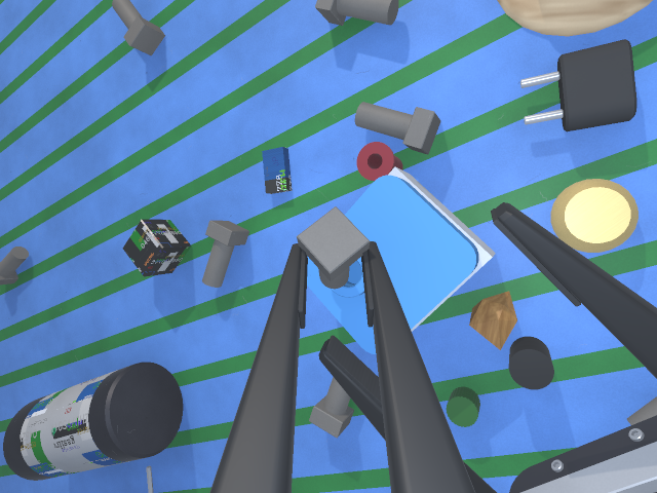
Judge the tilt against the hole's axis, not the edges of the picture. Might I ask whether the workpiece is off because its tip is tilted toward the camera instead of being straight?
No
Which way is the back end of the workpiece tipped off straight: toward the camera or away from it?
The back end is tipped toward the camera.
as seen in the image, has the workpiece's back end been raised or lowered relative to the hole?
it's been raised.
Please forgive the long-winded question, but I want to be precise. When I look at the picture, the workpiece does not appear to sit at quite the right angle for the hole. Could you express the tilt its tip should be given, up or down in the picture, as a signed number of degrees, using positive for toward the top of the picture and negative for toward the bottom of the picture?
+18°
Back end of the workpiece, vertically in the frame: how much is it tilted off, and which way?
18°, up
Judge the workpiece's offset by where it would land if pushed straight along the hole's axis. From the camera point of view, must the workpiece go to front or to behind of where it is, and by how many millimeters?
To front, 4.0 mm
